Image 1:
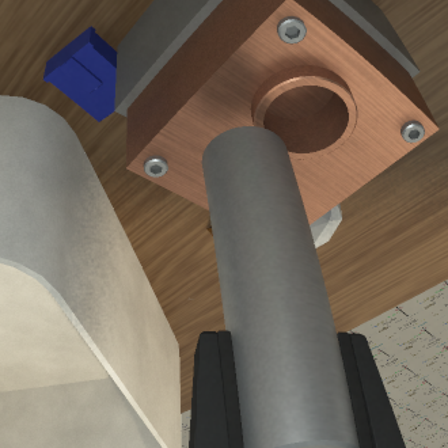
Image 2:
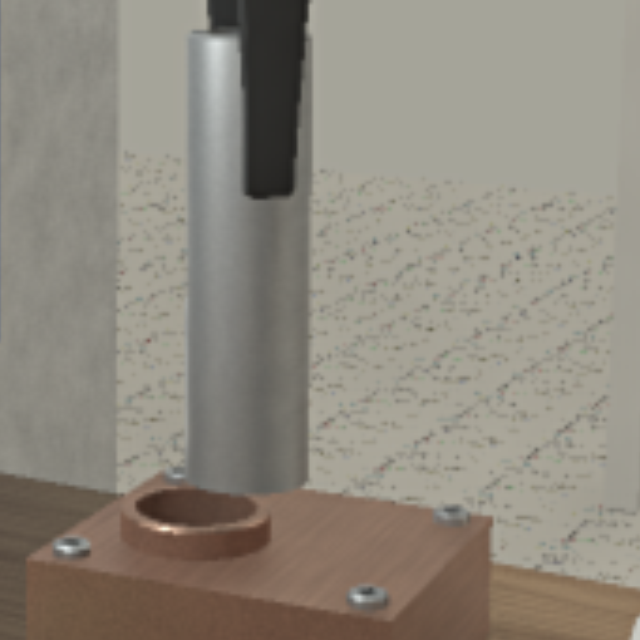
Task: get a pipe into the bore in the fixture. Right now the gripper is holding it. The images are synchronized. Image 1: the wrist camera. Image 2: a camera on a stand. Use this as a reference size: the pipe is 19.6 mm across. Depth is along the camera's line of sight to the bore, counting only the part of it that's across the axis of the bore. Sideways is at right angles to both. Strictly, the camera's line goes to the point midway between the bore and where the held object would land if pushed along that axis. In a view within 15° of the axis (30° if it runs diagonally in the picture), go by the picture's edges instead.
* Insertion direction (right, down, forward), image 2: [0.00, 0.99, 0.17]
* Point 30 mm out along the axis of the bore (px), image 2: (198,330)
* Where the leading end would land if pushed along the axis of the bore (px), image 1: (240,134)
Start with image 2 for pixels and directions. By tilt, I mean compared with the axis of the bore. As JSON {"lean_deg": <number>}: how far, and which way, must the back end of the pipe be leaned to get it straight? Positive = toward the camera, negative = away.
{"lean_deg": 2}
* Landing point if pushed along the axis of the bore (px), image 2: (245,534)
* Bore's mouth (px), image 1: (306,120)
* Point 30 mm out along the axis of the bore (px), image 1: (333,213)
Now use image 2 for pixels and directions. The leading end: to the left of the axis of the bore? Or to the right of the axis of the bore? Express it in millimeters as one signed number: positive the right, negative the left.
8.1
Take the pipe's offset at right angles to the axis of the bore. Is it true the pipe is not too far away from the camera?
Yes
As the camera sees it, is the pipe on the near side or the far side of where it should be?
the near side
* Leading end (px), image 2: (246,478)
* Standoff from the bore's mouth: 9.4 mm
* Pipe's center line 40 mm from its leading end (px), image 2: (248,228)
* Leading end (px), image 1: (245,160)
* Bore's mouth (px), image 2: (195,506)
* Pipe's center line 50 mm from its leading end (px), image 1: (284,353)
